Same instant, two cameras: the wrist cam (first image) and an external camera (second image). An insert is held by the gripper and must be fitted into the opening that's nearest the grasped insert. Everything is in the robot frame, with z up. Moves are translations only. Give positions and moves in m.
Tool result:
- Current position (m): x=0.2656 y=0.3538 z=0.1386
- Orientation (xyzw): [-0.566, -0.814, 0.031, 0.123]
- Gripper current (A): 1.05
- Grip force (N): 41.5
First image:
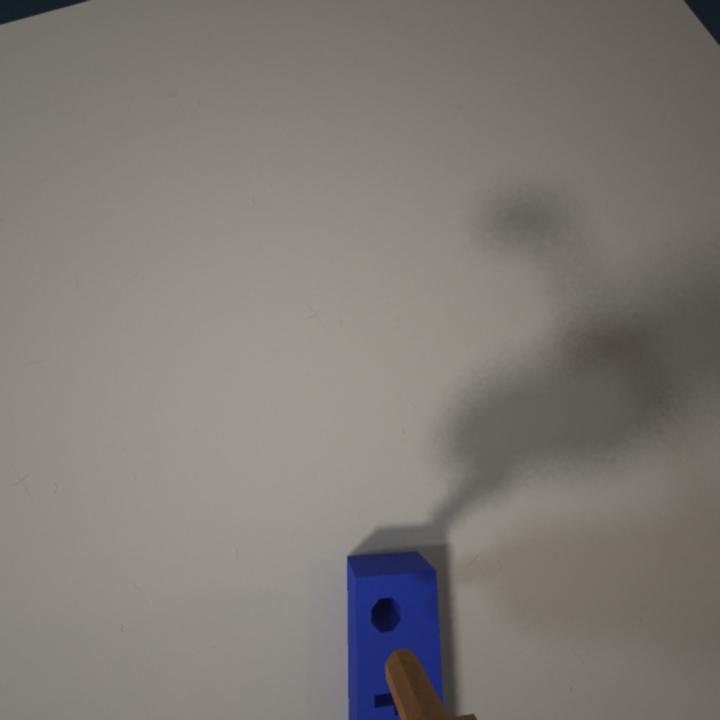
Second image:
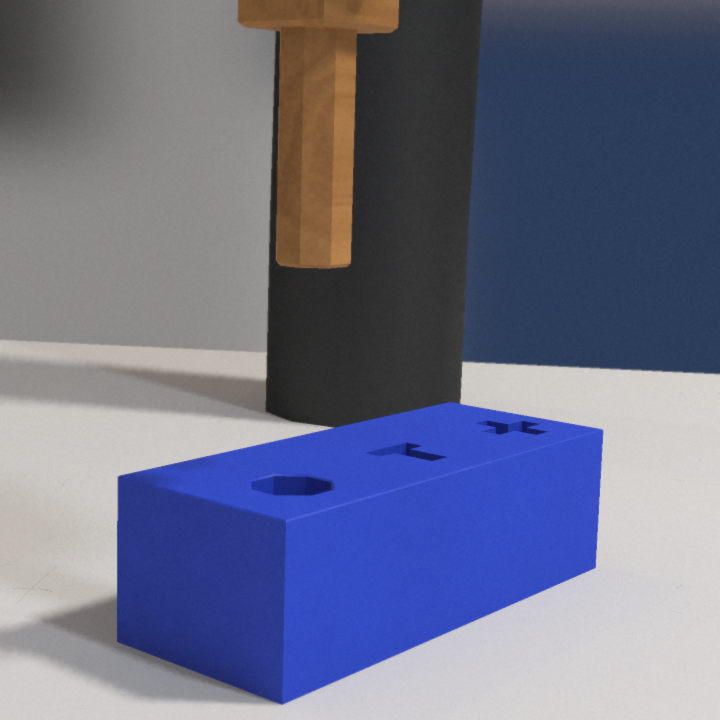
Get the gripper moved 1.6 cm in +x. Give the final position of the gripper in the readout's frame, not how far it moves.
x=0.2816 y=0.3538 z=0.1386
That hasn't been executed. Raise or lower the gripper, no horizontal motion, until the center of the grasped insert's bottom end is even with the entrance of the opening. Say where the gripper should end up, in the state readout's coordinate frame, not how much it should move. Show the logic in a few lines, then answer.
Now at x=0.2656 y=0.3538 z=0.1386
Move by x=0.0000 y=0.0000 z=-0.0459
x: 0.2656 + 0.0000 = 0.2656
y: 0.3538 + 0.0000 = 0.3538
z: 0.1386 - 0.0459 = 0.0927
Final answer: x=0.2656 y=0.3538 z=0.0927
